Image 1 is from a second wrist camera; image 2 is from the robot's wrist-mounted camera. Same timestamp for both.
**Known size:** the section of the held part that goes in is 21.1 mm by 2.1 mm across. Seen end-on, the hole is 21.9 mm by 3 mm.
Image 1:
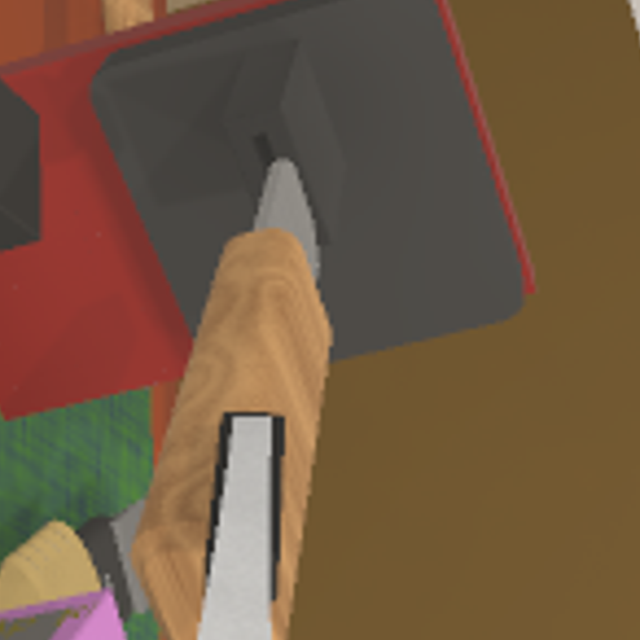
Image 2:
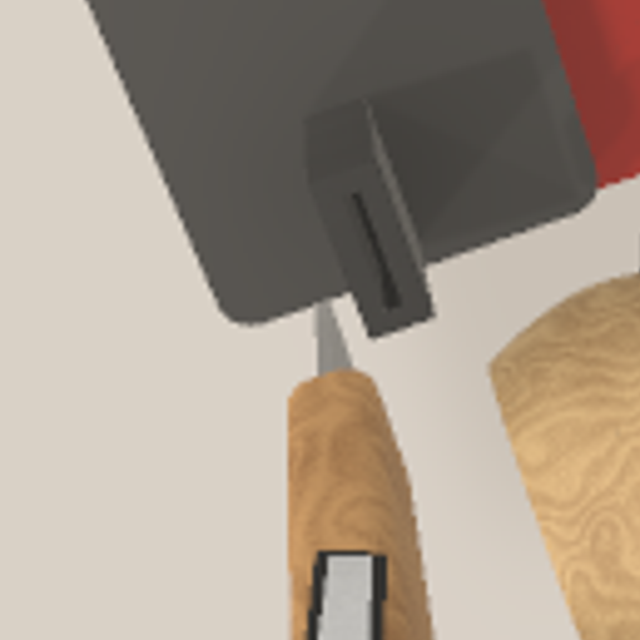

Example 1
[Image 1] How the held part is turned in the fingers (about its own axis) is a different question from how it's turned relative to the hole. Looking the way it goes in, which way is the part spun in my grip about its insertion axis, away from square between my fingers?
Counterclockwise
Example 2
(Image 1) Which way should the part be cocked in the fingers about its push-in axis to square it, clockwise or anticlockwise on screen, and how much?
clockwise, 20°
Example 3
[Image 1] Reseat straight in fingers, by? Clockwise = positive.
+20°
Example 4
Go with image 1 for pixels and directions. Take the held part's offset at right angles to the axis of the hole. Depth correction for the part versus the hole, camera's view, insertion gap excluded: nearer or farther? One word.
farther
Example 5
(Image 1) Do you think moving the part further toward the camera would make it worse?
Yes
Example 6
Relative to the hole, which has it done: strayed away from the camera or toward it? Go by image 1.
toward
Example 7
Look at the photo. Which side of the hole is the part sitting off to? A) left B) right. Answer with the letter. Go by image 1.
B
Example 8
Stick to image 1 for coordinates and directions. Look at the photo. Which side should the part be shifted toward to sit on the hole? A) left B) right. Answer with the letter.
A
